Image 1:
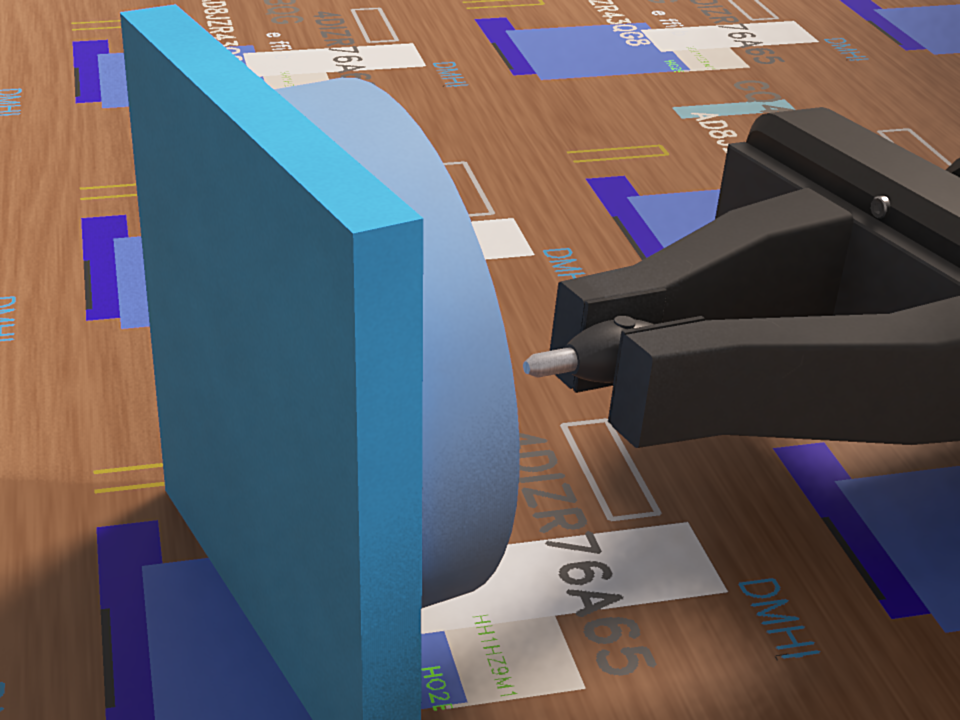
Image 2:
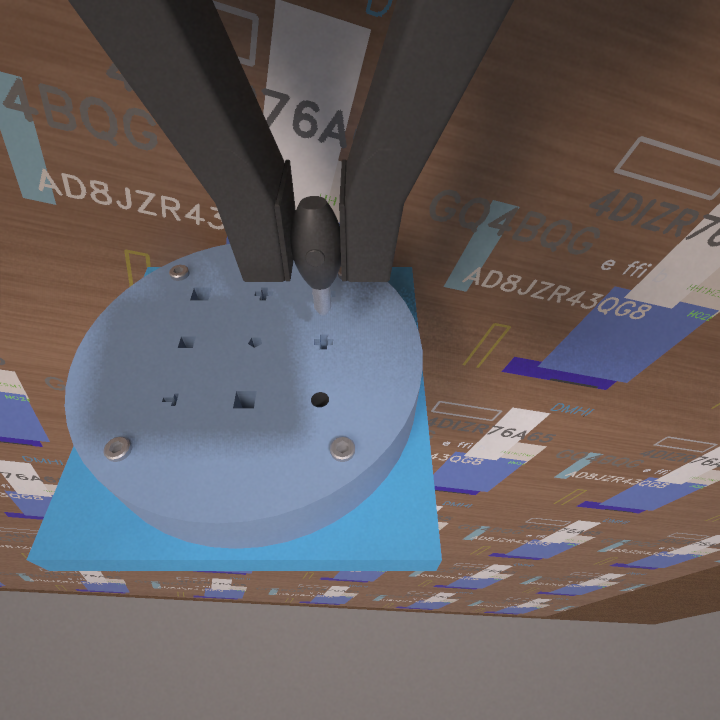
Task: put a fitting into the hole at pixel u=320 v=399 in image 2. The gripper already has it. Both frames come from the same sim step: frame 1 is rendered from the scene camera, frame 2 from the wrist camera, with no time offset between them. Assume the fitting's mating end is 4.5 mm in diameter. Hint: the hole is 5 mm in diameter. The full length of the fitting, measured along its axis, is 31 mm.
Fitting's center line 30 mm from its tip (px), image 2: [313, 207]
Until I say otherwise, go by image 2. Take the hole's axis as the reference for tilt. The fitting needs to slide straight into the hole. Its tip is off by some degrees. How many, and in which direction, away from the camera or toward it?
5 degrees, toward the camera.
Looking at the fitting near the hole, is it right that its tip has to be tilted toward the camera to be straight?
No
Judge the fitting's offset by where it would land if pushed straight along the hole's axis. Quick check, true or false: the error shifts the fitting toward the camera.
False
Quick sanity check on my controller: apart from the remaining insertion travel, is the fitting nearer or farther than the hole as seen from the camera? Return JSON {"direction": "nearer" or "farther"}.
{"direction": "farther"}
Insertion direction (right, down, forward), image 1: [-0.88, 0.23, -0.42]
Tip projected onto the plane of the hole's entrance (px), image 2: [327, 353]
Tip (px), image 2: [323, 312]
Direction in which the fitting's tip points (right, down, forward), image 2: [0.01, 0.68, 0.73]
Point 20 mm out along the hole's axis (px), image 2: [314, 353]
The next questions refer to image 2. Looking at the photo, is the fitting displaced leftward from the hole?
No
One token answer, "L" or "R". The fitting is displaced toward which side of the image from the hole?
R
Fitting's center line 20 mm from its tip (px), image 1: [614, 351]
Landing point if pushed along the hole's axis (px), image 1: [443, 389]
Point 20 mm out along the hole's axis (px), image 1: [538, 286]
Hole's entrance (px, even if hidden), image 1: [441, 310]
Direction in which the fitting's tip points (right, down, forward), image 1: [-0.87, 0.16, -0.48]
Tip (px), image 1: [526, 367]
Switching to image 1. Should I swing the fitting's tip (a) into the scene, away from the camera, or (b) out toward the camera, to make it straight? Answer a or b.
a
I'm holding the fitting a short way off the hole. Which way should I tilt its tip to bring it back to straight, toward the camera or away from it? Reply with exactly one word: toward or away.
away
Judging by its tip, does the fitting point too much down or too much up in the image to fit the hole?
up
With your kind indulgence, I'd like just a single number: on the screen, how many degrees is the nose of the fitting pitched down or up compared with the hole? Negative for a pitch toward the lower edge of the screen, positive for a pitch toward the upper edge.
+4°
